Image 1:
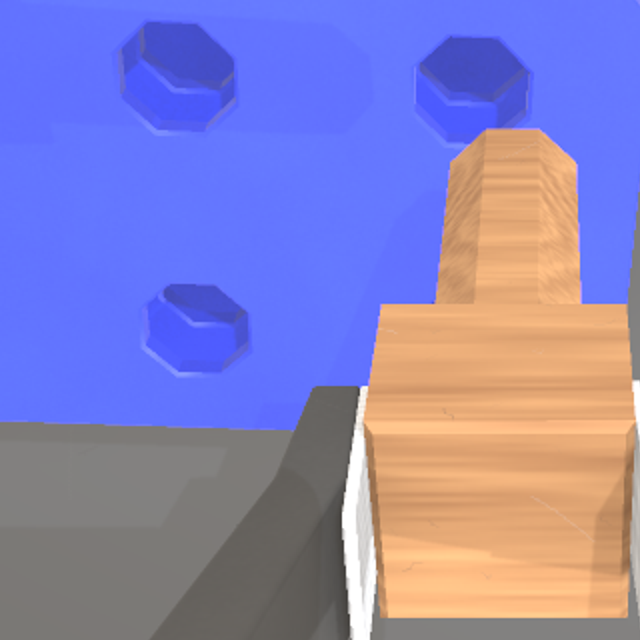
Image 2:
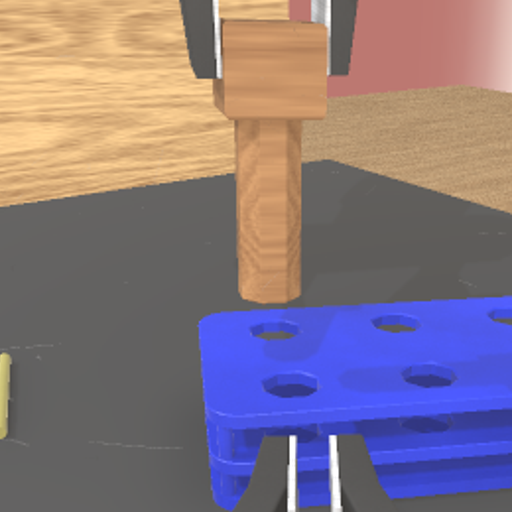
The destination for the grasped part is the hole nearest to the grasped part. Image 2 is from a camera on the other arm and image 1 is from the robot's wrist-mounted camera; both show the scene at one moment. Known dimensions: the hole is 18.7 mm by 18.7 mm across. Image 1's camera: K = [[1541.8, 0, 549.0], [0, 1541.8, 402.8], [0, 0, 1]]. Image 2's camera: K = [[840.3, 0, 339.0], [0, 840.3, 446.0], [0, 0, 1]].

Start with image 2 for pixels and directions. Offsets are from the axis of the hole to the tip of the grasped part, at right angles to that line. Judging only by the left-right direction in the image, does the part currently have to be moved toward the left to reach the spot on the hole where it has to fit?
No
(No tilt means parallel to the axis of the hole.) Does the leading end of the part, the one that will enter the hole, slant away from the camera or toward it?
toward
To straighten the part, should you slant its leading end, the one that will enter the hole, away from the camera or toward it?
away
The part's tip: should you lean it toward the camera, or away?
away
